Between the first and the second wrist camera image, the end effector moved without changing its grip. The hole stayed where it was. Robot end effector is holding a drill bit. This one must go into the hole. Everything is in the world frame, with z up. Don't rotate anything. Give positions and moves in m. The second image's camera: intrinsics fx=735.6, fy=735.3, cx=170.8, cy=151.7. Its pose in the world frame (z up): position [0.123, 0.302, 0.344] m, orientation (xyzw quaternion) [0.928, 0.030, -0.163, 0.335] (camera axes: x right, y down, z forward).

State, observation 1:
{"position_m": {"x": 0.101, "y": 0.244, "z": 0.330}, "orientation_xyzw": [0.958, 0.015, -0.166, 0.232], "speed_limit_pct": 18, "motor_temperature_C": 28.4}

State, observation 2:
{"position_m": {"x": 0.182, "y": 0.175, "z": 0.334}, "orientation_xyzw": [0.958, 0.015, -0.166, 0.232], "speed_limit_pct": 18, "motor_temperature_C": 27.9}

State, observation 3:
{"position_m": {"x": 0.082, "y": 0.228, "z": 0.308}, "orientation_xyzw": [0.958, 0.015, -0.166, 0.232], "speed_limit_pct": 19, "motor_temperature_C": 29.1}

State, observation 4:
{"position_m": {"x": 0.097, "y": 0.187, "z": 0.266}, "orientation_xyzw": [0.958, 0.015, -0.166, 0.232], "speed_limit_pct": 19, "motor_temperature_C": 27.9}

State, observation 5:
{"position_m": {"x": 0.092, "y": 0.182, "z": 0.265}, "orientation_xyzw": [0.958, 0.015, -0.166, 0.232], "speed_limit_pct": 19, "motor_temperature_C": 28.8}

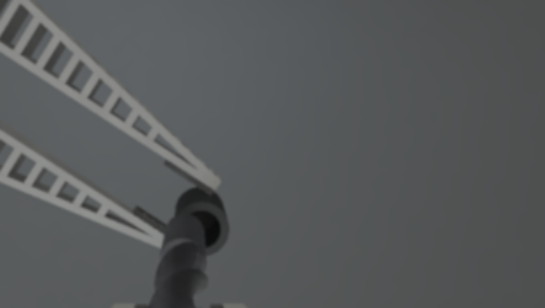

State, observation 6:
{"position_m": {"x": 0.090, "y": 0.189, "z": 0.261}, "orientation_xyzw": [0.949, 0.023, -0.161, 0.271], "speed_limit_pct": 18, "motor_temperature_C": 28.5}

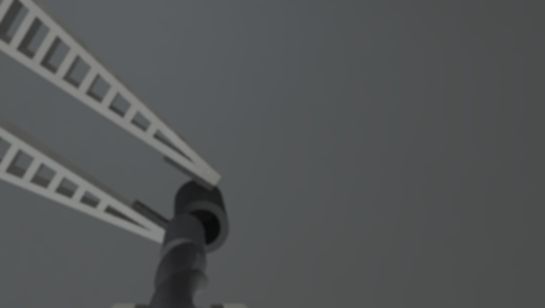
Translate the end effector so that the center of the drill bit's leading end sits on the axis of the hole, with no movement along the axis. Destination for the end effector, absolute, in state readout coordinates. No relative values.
{"x": 0.095, "y": 0.188, "z": 0.260}
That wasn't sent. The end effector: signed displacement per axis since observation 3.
{"x": 0.008, "y": -0.039, "z": -0.047}
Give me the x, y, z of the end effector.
{"x": 0.090, "y": 0.189, "z": 0.261}
